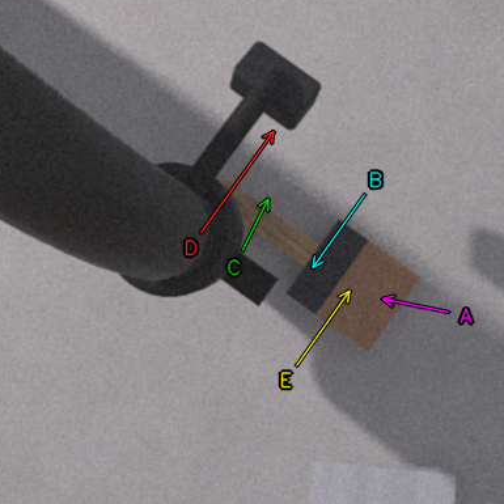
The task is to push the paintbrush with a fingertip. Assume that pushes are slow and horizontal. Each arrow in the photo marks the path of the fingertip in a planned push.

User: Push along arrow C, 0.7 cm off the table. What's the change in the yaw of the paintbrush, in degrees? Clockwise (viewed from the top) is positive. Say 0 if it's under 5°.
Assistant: 22
